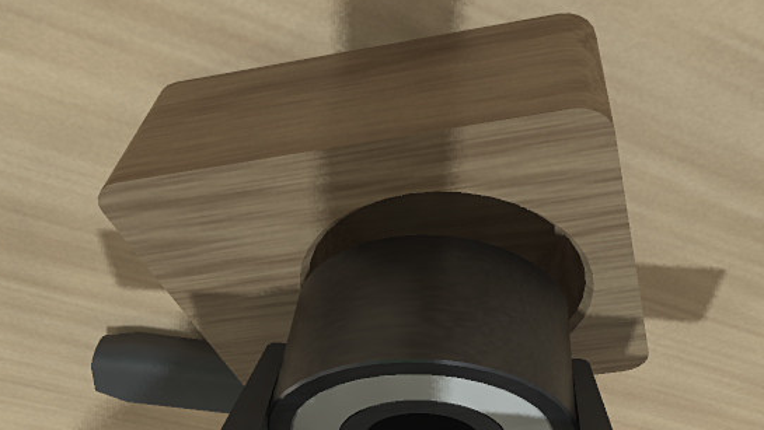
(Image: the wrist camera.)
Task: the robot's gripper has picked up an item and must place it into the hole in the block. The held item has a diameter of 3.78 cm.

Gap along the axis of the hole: 1.0 mm
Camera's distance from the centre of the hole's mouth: 10.3 cm
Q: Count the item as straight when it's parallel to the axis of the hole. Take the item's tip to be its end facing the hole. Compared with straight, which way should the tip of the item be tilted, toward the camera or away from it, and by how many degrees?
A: Away from the camera, 2°
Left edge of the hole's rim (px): x=307, y=285
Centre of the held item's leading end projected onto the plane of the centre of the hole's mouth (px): x=434, y=313
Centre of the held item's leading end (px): x=434, y=319
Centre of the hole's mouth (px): x=447, y=293
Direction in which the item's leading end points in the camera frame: [0.00, -0.63, 0.77]
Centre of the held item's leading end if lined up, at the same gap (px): x=447, y=299
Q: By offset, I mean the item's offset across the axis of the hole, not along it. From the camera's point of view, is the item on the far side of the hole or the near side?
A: The far side
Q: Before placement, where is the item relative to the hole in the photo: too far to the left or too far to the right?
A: It's too far to the left.
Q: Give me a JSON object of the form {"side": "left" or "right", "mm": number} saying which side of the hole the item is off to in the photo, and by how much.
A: {"side": "left", "mm": 1.6}
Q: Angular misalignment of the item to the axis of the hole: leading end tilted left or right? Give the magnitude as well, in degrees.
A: 0°
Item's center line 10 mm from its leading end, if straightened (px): x=428, y=386
